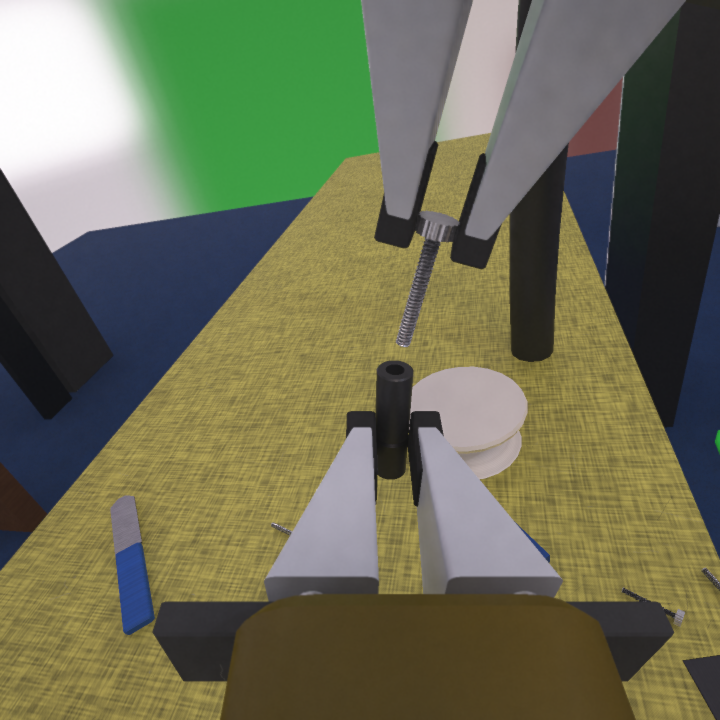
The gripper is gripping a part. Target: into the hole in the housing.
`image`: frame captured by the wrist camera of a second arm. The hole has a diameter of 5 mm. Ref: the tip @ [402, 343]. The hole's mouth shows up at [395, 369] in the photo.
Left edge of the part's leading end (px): [395, 341]
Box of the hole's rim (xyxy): [385, 364, 404, 375]
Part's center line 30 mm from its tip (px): [434, 233]
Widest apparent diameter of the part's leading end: 15 px
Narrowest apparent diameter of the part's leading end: 7 px
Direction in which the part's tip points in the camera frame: [-0.19, 0.82, 0.54]
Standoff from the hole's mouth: 5.8 mm
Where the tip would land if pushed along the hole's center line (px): [401, 361]
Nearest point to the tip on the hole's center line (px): [396, 351]
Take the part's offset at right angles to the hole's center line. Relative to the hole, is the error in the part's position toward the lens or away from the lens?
Away from the lens
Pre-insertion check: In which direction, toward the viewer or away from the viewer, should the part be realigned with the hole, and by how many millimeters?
Toward the viewer, 3.9 mm
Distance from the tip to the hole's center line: 4.2 mm
